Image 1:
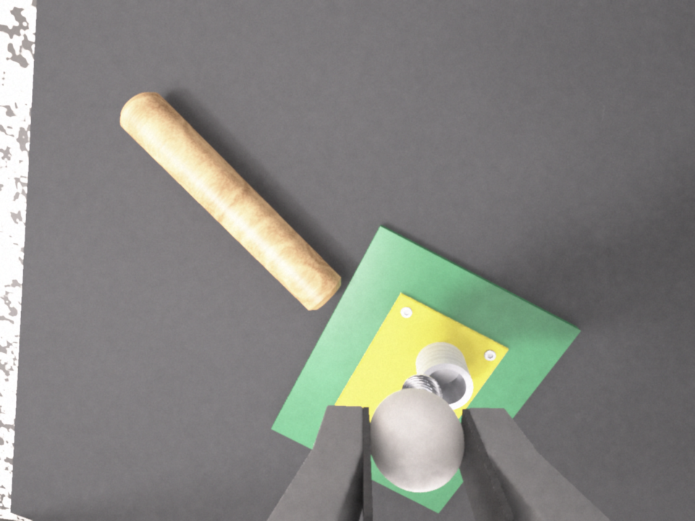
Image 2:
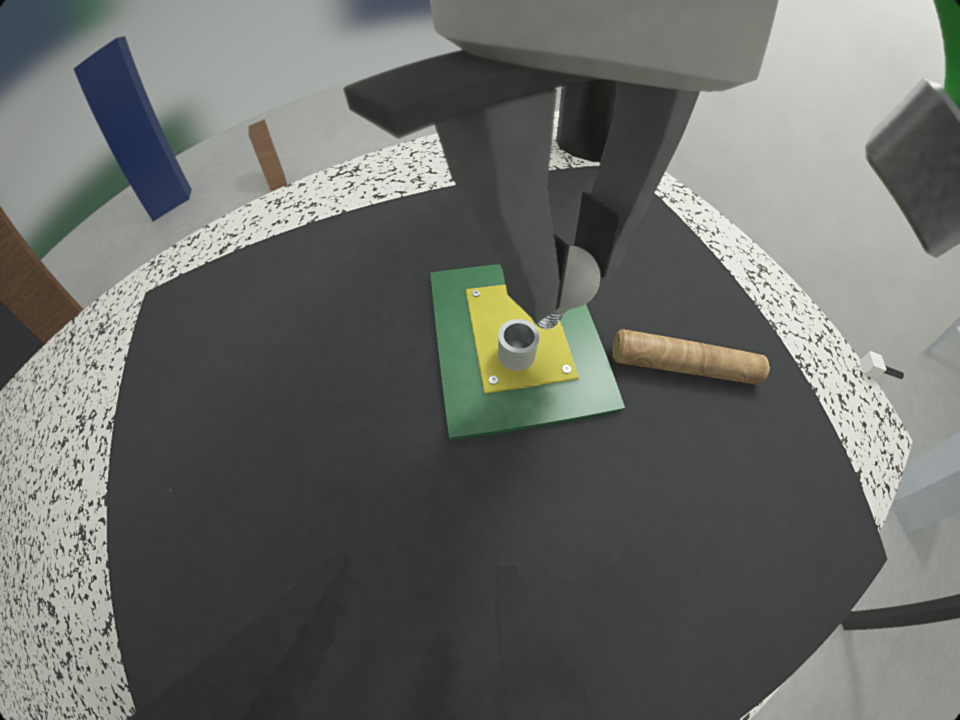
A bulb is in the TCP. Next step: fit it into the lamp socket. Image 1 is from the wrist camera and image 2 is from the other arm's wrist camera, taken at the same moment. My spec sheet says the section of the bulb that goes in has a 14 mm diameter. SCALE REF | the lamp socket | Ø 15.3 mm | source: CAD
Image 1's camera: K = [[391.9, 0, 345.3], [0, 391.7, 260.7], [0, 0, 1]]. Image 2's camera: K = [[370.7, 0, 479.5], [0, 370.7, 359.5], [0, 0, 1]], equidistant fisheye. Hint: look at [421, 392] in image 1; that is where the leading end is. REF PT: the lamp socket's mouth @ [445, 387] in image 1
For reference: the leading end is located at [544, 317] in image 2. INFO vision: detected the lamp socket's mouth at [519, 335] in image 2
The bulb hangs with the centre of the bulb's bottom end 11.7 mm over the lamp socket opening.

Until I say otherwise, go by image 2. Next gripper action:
Swing the bulb's back end 13° left, pivoting on its leading end. Shift the bulb 10.3 mm left and 4.0 mm towards the camera. Then push it straight in.
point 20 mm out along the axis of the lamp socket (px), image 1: [453, 422]
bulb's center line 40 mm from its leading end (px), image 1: [412, 459]
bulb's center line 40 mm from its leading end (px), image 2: [578, 260]
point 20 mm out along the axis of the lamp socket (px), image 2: [522, 309]
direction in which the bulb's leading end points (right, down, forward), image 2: [-0.20, 0.45, 0.87]
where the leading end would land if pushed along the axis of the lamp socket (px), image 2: [541, 332]
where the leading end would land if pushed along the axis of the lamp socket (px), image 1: [419, 374]
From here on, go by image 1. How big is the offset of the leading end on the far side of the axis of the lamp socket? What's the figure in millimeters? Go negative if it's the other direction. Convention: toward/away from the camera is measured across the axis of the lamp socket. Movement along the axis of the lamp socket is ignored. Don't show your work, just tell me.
-6.8
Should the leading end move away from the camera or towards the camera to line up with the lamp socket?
away
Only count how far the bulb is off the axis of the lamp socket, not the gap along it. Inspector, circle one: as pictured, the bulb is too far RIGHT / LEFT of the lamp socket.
Left
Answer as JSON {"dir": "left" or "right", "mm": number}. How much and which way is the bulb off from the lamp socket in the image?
{"dir": "left", "mm": 8.7}
